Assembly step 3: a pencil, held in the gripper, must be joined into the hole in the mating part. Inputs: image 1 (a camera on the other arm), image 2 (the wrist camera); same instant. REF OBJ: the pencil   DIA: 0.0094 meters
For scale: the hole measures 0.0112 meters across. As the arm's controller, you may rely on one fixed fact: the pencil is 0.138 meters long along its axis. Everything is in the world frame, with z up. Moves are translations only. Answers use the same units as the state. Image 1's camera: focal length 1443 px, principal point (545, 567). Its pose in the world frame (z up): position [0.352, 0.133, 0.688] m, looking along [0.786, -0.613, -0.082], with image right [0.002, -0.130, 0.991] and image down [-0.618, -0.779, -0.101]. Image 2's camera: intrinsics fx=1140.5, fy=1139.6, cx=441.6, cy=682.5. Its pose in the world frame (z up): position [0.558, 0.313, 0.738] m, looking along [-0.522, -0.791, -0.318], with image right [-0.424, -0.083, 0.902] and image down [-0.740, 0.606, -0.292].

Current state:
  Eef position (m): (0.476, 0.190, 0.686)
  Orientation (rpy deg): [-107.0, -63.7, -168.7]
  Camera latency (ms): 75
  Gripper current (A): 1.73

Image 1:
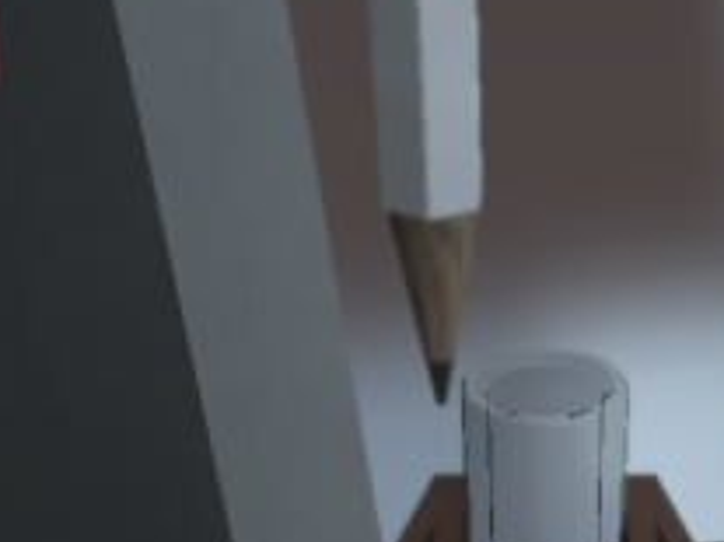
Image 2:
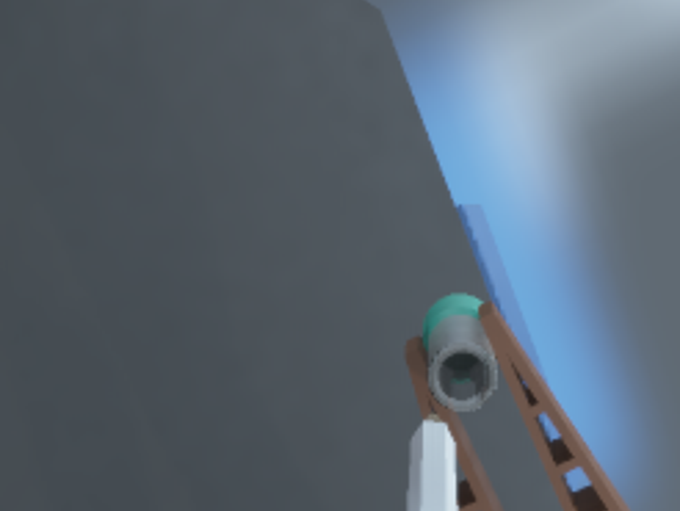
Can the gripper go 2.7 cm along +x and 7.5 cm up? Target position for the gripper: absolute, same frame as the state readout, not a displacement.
(0.503, 0.190, 0.761)
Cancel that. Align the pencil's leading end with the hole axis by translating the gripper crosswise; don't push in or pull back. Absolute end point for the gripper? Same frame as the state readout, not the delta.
(0.480, 0.188, 0.696)
